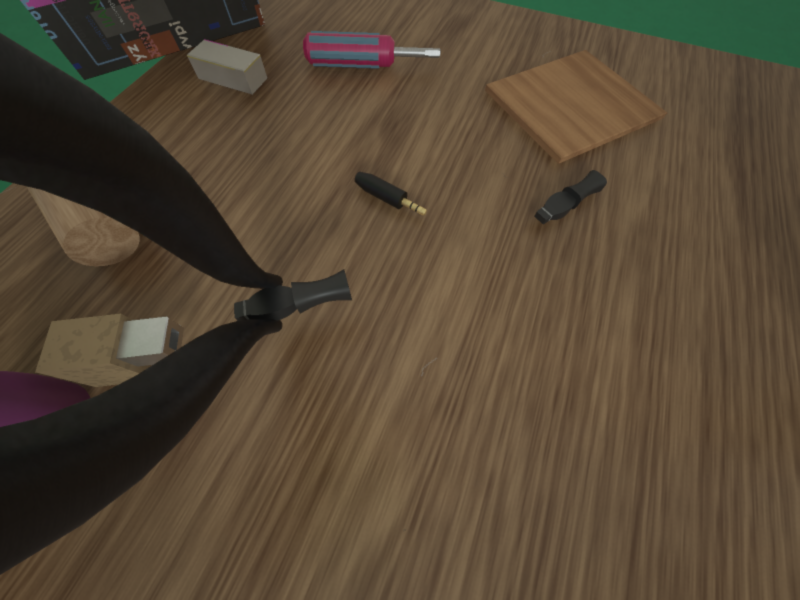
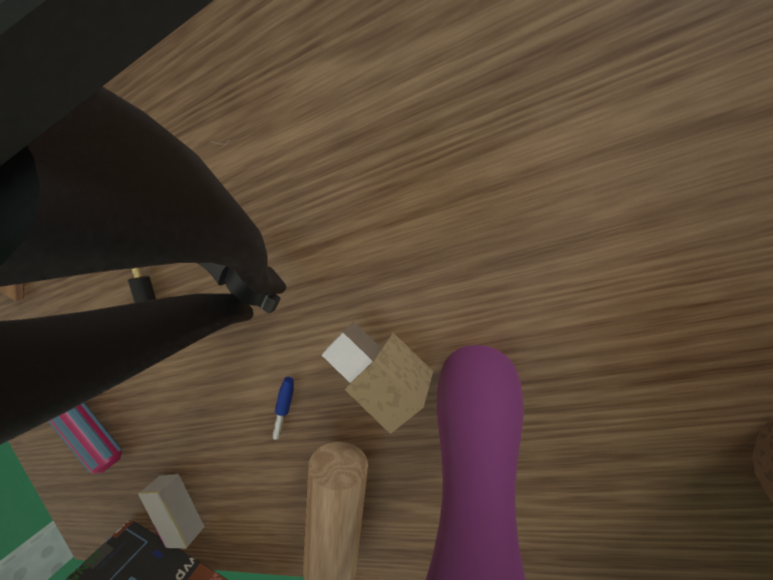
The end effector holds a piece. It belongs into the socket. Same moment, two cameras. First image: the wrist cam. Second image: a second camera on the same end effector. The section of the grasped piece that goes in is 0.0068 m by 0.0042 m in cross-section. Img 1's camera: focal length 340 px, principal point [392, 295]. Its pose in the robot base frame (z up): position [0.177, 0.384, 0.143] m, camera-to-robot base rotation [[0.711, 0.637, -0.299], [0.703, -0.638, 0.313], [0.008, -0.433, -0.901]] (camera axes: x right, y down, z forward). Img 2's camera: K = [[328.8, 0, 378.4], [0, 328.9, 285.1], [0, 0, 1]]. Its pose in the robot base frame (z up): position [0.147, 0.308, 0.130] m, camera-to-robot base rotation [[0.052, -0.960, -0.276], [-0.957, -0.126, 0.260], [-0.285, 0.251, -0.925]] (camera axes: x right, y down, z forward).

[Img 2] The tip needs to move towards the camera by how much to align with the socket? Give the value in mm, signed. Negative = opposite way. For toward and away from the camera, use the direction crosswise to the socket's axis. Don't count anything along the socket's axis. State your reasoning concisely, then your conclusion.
Img 2: tip at [275, 306], socket at [337, 337]
Img 1: tip at [236, 313], socket at [174, 339]
Let g be the gap along the axis, d the offset away from img 2's camera, and s the offset downward in img 2
s ≈ 7.9 mm
In img 2 it looks 25.8 mm out along the axis: 1.0 g - 0.02 d = 25.8
In img 1 it looks 20.1 mm out along the axis: 0.87 g + 0.48 d - 0.11 s = 20.1
Solving: g = 25.7 mm, d = -3.0 mm
Answer: -3.0
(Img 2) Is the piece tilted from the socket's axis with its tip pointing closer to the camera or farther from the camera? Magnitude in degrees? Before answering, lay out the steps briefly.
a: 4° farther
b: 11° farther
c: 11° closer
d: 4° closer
Tip at [275, 306]
20 mm back along its center line: [234, 276]
If it were straight, that would be at [238, 270]
The difference has a component of 1.3 px farther from the camera
At about 0.94 px/mm, that's 1.3 / 0.94 = 1.4 mm
Its back end leans asin(1.4 / 20) = 4° that way, so its tip points closer to the camera
Answer: d
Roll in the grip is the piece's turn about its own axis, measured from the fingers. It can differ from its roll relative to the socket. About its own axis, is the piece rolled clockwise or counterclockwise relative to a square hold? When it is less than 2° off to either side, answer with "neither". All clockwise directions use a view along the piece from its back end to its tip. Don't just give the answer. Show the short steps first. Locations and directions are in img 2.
Across its tip, its midline runs from [272, 311] to [278, 300]
Square in the fingers, that would run from [270, 312] to [280, 299]
So it's rolled about 30° clockwise
Answer: clockwise
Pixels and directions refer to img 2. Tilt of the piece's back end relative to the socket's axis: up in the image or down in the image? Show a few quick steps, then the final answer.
Tip at [275, 306]
20 mm back along its center line: [234, 276]
If it were straight, that would be at [238, 270]
The difference has a component of 6.9 px down in the image
At about 2.66 px/mm, that's 6.9 / 2.66 = 2.6 mm
Its back end leans asin(2.6 / 20) = 7° that way, so its tip points up in the image
Answer: down
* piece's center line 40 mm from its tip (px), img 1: [341, 286]
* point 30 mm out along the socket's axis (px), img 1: [254, 329]
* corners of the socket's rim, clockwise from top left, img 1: [171, 327], [179, 332], [176, 351], [168, 347]
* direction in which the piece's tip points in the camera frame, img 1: [-0.96, 0.25, -0.11]
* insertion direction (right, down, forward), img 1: [-0.99, 0.11, -0.06]
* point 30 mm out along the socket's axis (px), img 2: [283, 285]
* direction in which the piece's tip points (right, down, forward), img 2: [0.81, 0.58, -0.08]
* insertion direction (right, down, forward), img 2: [0.72, 0.69, -0.04]
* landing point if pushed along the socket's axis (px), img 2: [323, 352]
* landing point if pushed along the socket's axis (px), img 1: [164, 321]
